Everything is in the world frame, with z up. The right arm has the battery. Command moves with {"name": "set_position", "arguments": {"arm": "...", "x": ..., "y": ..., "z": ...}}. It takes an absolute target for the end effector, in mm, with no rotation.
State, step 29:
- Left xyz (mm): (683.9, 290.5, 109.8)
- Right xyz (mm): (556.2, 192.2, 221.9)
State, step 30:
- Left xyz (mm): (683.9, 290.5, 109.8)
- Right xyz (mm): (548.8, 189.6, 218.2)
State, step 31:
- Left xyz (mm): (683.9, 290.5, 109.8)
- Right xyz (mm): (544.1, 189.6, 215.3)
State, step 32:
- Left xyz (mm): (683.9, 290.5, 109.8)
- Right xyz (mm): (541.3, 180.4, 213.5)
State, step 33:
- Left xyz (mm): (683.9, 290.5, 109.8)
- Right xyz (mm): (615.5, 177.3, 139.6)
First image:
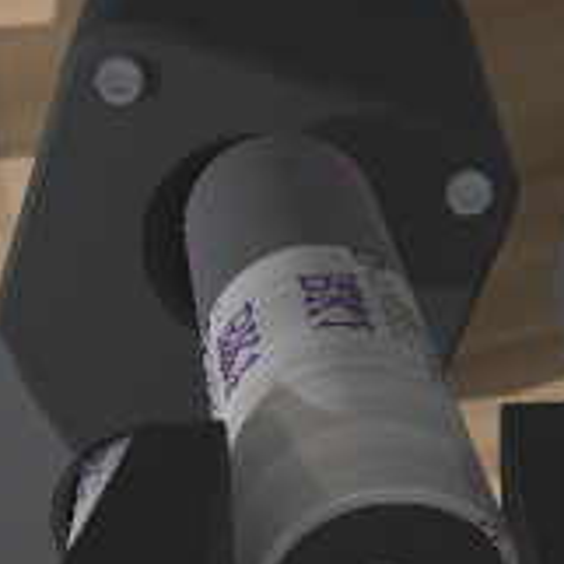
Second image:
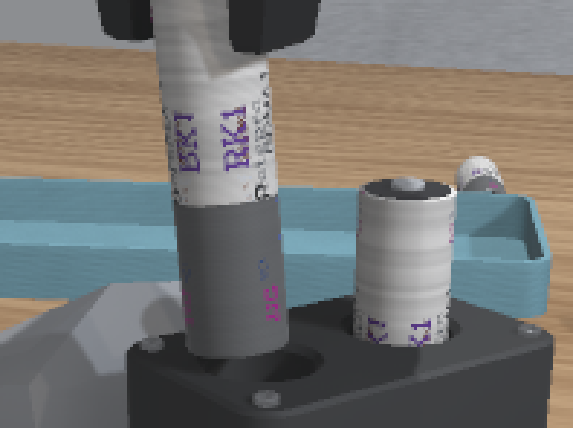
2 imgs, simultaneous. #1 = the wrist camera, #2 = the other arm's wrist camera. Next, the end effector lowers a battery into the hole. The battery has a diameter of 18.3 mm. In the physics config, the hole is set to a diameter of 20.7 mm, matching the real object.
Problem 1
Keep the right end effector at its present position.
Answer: {"name": "set_position", "arguments": {"arm": "right", "x": 615.5, "y": 177.3, "z": 139.6}}
